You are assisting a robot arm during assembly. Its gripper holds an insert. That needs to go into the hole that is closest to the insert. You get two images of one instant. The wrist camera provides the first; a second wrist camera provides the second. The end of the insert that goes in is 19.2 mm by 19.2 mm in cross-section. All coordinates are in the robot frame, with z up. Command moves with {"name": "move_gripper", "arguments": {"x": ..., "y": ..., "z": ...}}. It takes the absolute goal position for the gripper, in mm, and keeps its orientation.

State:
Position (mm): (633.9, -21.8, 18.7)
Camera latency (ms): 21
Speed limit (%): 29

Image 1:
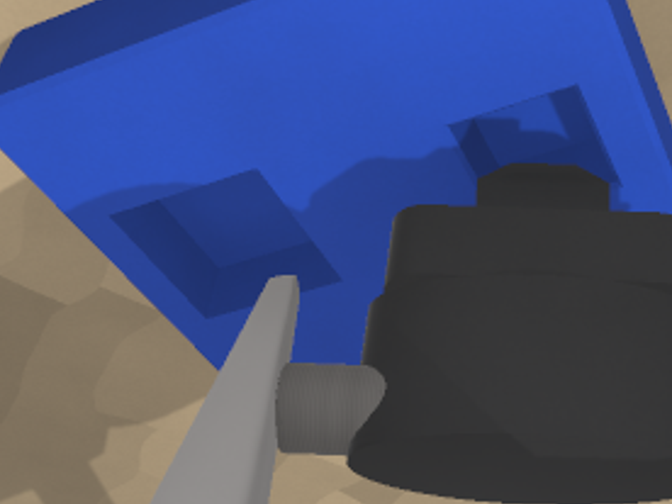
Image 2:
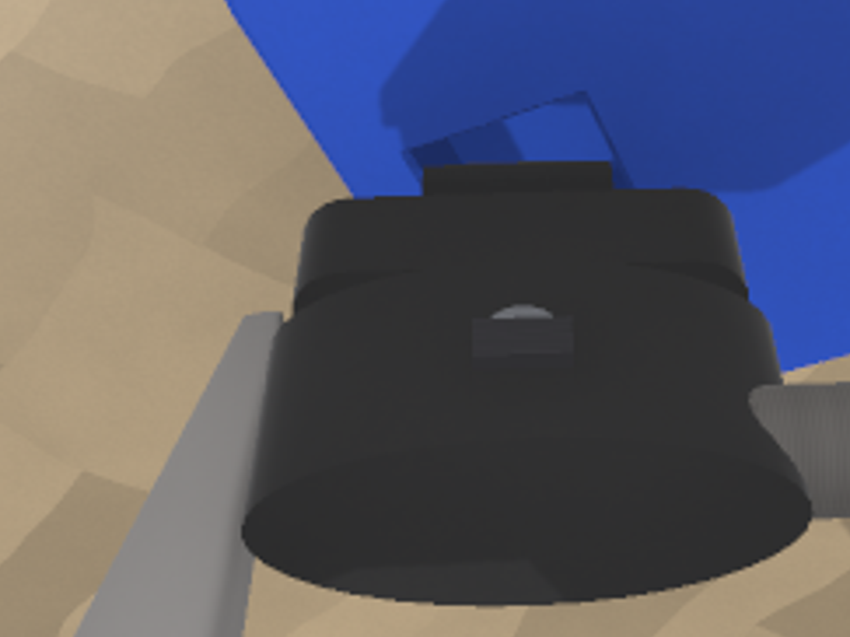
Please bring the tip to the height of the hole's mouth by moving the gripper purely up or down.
{"name": "move_gripper", "arguments": {"x": 633.9, "y": -21.8, "z": 15.0}}

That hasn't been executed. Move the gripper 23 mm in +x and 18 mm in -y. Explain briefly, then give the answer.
Now at (633.9, -21.8, 18.7)
Move by (23.0, -18.0, 0.0)
x: 633.9 + 23.0 = 656.9
y: -21.8 - 18.0 = -39.8
z: 18.7 + 0.0 = 18.7
Answer: {"name": "move_gripper", "arguments": {"x": 656.9, "y": -39.8, "z": 18.7}}
